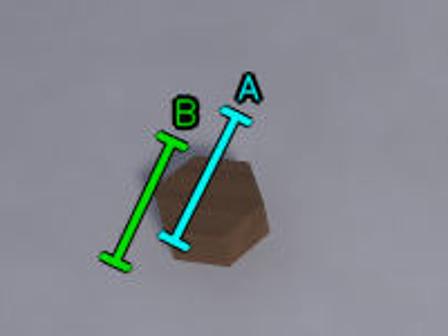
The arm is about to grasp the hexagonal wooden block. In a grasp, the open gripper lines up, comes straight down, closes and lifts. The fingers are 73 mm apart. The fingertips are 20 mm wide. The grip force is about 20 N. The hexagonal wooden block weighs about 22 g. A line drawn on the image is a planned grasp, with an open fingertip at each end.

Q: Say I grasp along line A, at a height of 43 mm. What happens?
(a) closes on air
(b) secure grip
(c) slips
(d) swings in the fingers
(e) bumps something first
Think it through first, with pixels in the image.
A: Open fingertips: (174, 241) and (236, 116)
Way in: clear.
Between the pads: nothing. They close 22 mm short of it.
Answer: a
